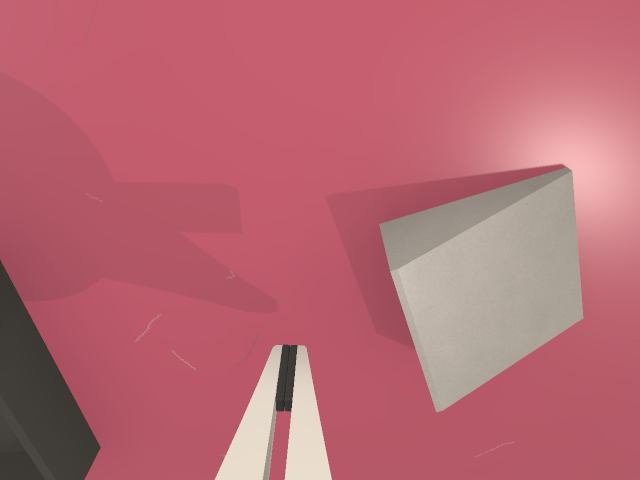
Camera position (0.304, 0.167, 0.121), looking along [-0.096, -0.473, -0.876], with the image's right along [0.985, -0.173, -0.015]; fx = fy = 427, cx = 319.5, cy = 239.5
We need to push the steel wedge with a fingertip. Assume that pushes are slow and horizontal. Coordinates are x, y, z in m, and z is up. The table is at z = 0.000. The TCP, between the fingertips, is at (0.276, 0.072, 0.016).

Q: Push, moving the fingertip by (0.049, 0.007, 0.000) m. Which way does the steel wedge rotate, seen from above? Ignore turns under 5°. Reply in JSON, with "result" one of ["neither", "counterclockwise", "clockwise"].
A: {"result": "neither"}

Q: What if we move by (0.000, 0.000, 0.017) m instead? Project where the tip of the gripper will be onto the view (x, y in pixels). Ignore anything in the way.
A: (285, 392)
